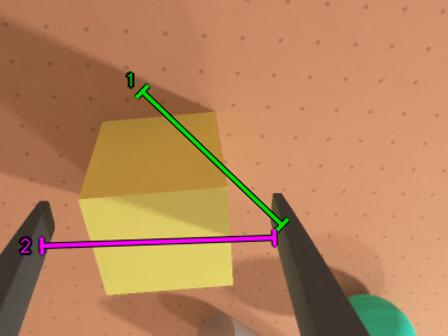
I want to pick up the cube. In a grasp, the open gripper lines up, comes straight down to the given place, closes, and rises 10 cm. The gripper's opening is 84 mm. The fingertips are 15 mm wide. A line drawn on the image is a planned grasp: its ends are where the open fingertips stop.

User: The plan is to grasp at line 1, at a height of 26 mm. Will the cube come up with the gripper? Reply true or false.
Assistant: false
